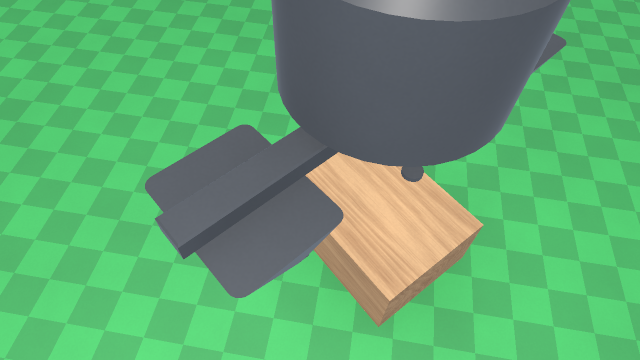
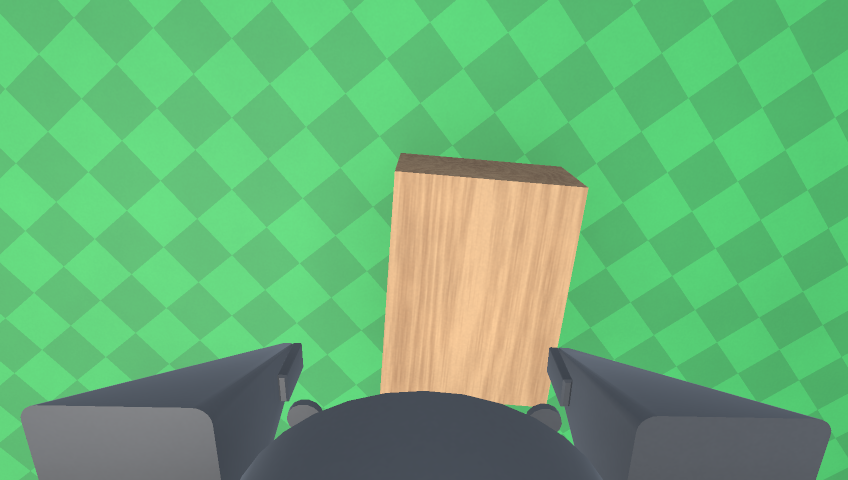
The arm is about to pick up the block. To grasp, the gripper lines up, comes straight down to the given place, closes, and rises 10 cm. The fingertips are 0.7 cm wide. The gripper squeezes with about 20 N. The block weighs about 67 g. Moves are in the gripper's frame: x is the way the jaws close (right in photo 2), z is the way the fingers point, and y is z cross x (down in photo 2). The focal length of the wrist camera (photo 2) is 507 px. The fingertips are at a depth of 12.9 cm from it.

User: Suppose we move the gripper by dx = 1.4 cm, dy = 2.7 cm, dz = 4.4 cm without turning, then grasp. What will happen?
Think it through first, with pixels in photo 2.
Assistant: Open fingertips: (375, 353) and (551, 356)
Their height above the table: 0.8 cm
Way in: clear.
The fingers overlap it by 2.2 cm from their tips.
Width at the pads: 5.2 cm
Once gripped, the pads press on it head-on.
Weight: about 67 g
Center of mass: (472, 278), 3.4 cm horizontally from the middle of where it's gripped
The pads can hold that.
Answer: It's held firmly, and lifts cleanly.

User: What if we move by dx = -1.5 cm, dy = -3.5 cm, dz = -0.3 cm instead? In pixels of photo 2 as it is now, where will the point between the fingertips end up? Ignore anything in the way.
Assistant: (362, 228)

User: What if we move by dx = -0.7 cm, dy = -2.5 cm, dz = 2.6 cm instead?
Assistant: (401, 231)
